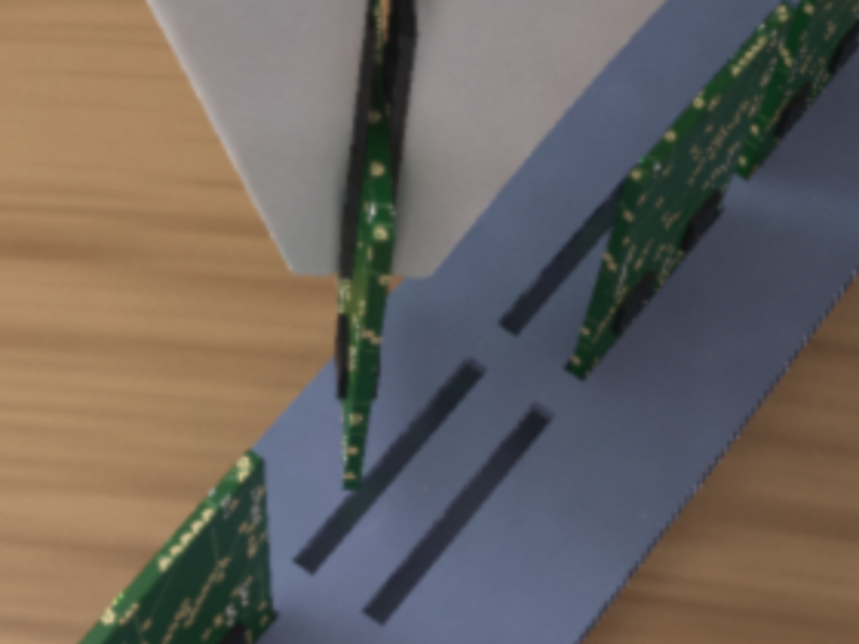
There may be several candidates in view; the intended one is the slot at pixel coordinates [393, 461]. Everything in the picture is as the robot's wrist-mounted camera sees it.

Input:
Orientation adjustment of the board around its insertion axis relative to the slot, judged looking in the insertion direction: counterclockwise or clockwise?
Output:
clockwise

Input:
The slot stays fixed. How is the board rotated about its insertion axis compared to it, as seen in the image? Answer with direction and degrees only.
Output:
counterclockwise 39 degrees

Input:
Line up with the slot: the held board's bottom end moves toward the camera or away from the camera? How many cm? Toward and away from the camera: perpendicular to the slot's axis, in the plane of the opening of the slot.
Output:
Toward, 0.57 cm

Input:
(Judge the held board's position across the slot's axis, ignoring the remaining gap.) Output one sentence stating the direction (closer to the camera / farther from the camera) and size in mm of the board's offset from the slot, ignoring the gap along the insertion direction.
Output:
The board is 5.7 mm farther from the camera.

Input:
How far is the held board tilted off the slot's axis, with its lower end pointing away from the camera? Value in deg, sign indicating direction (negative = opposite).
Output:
-1

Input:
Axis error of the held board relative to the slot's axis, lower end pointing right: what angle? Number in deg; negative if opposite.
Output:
-2

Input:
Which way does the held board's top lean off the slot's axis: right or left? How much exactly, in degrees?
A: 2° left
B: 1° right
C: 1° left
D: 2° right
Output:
D

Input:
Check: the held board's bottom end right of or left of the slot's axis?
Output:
Left

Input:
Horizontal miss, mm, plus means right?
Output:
-5.4 mm

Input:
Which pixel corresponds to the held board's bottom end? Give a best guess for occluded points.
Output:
[346, 358]

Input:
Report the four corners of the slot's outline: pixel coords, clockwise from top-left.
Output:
[468, 355], [488, 369], [312, 576], [291, 560]

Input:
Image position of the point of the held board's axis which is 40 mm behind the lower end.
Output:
[375, 94]

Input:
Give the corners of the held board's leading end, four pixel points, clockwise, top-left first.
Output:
[335, 238], [350, 238], [359, 491], [342, 491]

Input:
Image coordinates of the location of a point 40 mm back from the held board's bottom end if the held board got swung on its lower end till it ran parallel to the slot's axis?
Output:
[357, 103]

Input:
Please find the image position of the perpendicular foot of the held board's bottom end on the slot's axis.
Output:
[398, 414]

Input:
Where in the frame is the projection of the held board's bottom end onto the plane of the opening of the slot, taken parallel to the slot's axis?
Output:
[344, 408]
